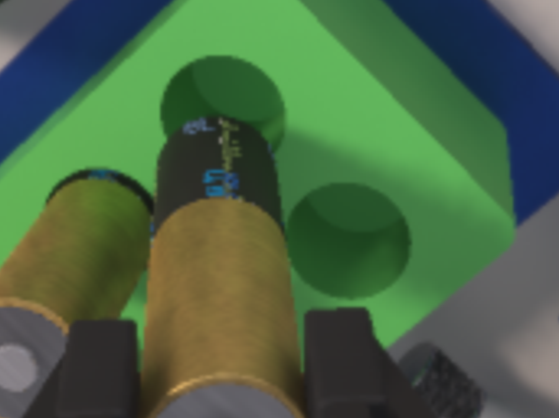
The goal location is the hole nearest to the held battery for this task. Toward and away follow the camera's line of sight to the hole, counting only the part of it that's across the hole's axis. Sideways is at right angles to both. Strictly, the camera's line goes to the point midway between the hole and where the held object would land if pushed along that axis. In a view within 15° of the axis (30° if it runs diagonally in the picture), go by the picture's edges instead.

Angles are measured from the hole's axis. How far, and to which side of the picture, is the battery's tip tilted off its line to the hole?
12° to the left

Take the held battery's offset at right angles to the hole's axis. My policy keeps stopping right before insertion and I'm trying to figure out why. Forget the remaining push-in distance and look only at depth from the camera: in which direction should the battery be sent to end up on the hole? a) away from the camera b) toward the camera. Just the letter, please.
b
